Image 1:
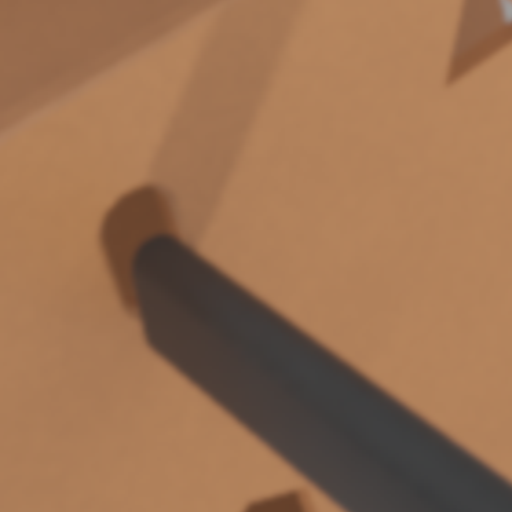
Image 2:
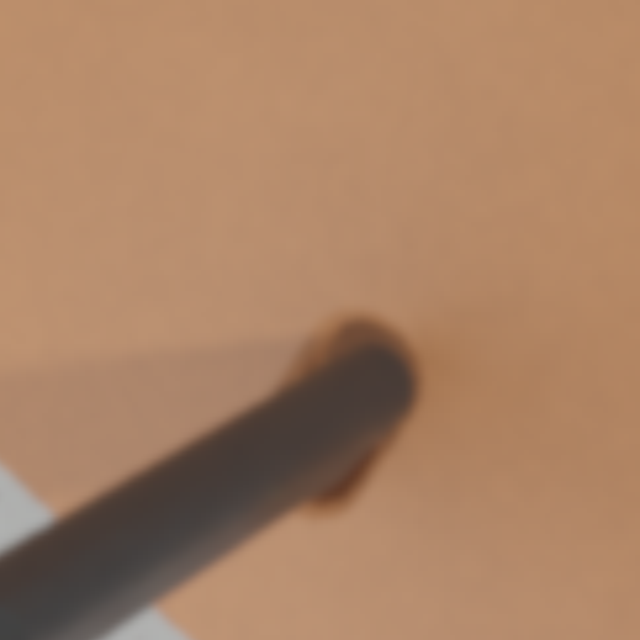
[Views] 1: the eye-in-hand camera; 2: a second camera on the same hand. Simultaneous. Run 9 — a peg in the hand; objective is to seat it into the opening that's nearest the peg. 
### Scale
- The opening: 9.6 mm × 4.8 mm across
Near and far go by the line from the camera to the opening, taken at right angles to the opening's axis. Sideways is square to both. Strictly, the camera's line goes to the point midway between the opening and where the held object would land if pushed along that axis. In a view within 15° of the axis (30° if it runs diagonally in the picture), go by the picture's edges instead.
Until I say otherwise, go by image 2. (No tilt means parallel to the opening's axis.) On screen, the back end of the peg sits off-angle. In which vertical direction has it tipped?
Down
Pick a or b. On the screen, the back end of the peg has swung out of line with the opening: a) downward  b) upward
a
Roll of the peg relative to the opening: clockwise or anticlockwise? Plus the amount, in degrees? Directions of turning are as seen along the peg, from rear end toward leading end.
11° clockwise
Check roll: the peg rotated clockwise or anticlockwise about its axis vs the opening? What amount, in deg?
11° clockwise
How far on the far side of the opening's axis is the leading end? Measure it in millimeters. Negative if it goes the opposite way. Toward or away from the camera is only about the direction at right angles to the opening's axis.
-1.6
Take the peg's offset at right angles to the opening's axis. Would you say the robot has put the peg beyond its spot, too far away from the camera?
No
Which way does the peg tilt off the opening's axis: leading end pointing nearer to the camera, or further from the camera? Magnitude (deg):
5° nearer
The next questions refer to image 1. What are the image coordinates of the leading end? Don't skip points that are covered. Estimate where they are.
x=164, y=293
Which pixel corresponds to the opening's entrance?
x=149, y=252
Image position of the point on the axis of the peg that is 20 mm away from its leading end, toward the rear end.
x=330, y=424
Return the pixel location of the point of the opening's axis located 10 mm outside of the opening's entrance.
x=233, y=321
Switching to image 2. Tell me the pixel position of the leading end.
x=343, y=415
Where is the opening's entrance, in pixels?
x=334, y=414
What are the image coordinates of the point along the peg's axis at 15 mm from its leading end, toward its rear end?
x=195, y=508
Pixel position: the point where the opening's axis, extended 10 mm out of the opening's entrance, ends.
x=249, y=449
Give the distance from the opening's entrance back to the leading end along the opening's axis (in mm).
2.7
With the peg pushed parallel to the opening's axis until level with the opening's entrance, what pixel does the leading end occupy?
x=364, y=406
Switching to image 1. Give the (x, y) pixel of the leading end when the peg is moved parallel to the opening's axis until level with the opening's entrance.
x=142, y=275
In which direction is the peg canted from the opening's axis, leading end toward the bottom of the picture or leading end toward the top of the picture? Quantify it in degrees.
1° down
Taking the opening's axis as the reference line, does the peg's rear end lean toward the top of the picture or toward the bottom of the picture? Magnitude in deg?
1° up
